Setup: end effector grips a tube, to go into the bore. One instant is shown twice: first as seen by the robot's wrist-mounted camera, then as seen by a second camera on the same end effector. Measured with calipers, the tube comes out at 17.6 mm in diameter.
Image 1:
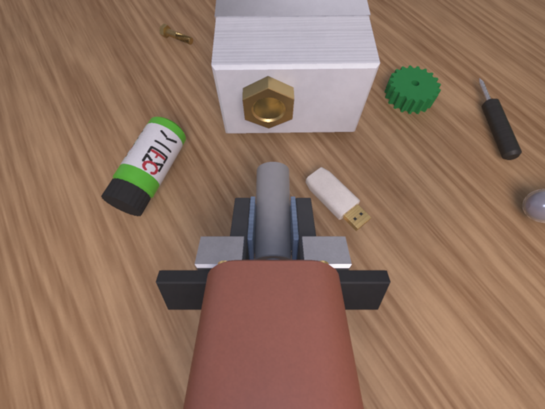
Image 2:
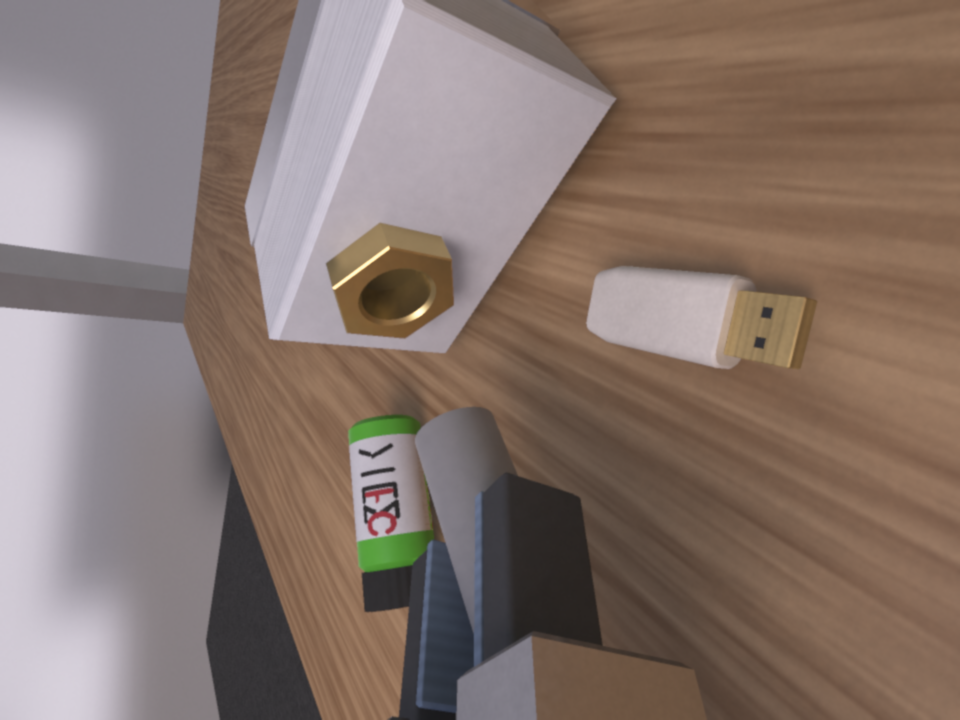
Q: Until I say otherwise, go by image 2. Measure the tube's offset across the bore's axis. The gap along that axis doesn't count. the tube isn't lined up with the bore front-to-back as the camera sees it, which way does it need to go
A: back, away from the camera
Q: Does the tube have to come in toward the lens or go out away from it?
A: out
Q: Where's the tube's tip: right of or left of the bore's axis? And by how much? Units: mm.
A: Right, 1.9 mm
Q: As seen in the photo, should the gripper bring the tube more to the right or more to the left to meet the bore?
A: It should bring it more to the left.
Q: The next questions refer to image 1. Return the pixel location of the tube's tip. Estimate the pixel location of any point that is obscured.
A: (272, 170)
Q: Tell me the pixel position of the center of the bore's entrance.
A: (268, 110)
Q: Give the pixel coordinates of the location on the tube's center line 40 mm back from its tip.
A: (272, 240)
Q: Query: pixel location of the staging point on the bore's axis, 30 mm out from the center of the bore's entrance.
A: (269, 151)
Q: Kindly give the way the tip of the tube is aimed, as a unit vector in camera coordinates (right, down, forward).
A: [0.00, -0.90, 0.43]
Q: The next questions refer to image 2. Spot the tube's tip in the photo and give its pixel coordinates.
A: (454, 430)
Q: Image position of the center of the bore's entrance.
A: (398, 298)
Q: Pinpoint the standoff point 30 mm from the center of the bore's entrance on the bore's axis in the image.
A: (431, 390)
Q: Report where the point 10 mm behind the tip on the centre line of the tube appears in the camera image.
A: (469, 471)
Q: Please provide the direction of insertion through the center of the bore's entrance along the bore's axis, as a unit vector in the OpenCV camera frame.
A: [-0.33, -0.76, 0.55]
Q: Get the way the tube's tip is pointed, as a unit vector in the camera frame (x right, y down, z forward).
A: [-0.33, -0.77, 0.54]
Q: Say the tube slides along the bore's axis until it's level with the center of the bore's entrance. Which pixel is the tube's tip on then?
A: (404, 293)
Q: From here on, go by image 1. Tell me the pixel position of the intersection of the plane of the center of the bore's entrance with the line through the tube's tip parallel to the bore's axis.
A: (271, 111)
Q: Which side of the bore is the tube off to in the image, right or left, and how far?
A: Right, 1.9 mm
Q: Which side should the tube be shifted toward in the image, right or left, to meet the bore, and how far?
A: Left, 1.9 mm
